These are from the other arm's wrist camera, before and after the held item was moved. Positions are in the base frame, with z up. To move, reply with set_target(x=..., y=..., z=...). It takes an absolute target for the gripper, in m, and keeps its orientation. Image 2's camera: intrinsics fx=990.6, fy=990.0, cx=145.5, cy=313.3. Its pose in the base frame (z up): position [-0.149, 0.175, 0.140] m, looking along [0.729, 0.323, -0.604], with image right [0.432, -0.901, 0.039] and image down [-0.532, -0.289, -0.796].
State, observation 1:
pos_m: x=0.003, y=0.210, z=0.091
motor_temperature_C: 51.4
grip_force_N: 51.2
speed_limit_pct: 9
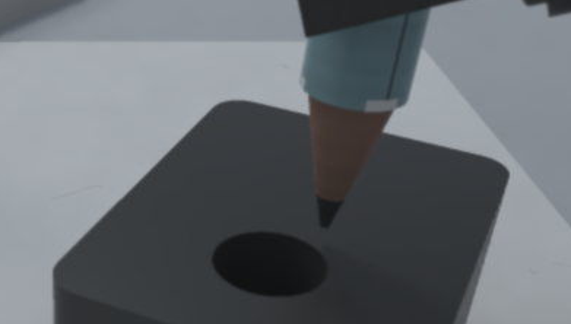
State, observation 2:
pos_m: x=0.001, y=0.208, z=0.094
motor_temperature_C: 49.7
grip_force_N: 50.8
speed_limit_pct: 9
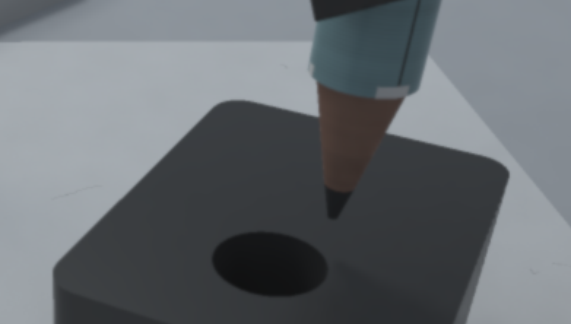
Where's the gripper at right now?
x=0.001, y=0.208, z=0.094

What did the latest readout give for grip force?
50.8 N

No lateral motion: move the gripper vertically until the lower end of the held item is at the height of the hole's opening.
set_target(x=0.001, y=0.208, z=0.087)

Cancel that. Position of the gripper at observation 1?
x=0.003, y=0.210, z=0.091
